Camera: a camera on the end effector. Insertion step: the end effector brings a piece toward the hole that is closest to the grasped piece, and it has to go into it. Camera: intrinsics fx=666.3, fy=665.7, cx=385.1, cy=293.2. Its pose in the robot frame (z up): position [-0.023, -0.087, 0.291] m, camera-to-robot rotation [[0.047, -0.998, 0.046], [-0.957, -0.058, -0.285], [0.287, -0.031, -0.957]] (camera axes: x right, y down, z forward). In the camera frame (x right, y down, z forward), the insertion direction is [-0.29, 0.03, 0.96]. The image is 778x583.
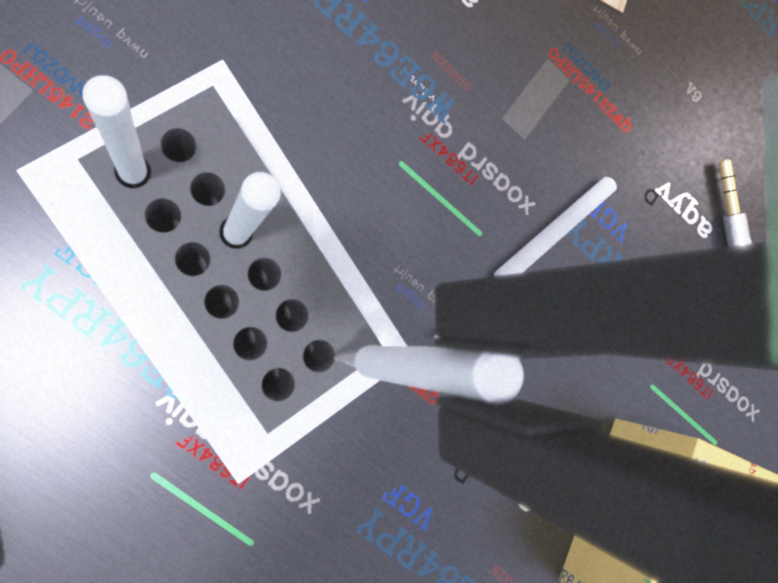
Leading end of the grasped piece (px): (335, 358)
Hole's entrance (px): (319, 356)
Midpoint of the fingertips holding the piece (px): (465, 370)
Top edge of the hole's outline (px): (319, 339)
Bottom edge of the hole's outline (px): (319, 372)
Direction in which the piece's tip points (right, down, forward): [-0.29, 0.07, 0.96]
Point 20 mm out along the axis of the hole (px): (330, 359)

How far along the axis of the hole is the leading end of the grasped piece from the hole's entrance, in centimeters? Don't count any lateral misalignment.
Can't tell exactly from nearly end-on: about 0.20 to 2.60 cm. A look from the side would settle it.
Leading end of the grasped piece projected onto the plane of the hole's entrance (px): (326, 355)
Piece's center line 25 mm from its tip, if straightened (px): (353, 363)

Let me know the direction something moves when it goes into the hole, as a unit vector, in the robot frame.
[0.00, 0.00, -1.00]

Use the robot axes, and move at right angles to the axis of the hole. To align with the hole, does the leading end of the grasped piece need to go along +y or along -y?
+y

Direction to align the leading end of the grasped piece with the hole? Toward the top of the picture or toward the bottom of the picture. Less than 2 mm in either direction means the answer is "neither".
neither

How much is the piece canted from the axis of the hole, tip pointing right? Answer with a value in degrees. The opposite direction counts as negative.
+0.1

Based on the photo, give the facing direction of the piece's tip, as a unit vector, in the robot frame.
[-0.04, 0.00, -1.00]

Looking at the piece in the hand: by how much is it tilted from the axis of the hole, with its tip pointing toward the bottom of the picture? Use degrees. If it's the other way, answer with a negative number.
+2.2
